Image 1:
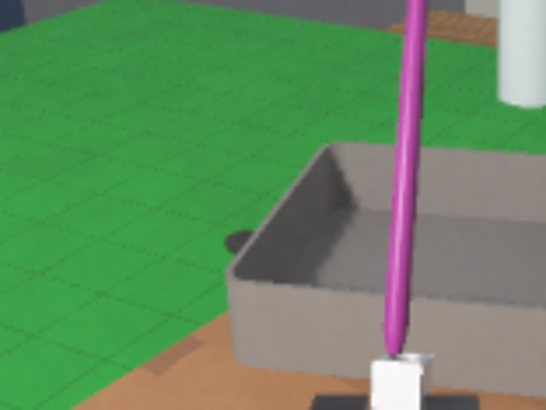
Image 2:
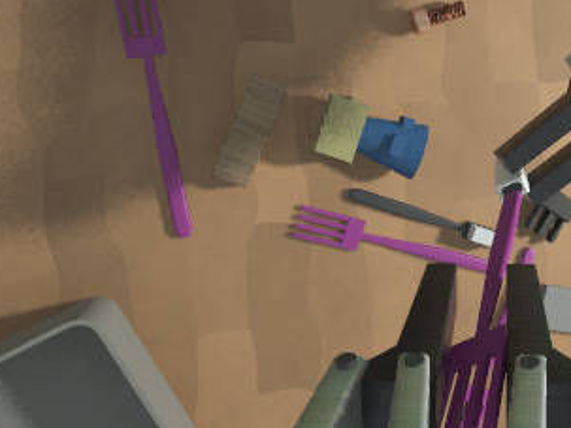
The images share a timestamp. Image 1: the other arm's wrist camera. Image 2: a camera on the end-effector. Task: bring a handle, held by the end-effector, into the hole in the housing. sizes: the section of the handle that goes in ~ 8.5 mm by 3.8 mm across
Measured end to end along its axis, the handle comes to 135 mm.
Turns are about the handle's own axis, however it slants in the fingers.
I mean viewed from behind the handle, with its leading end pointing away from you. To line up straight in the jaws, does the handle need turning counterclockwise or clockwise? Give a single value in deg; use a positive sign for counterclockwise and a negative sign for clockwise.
-31

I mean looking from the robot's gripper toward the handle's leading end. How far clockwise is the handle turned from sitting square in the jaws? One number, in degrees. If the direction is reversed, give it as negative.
-31

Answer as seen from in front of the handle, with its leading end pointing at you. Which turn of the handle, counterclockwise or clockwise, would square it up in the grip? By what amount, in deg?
31° counterclockwise

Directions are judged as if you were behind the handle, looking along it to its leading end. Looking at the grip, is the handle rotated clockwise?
No
